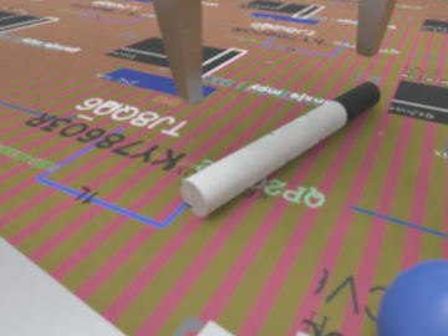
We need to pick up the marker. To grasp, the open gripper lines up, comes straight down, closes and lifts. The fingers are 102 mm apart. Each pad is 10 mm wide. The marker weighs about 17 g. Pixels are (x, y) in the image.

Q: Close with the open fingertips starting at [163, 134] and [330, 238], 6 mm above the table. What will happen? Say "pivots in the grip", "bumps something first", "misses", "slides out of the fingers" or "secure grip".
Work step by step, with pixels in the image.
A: Way in: clear.
The fingers overlap it by 10 mm from their tips.
Width at the pads: 15 mm
Once gripped, the pads press on it head-on.
Weight: about 17 g
Center of mass: [302, 133], 49 mm horizontally from the middle of where it's gripped
The pads can hold that.
Answer: secure grip
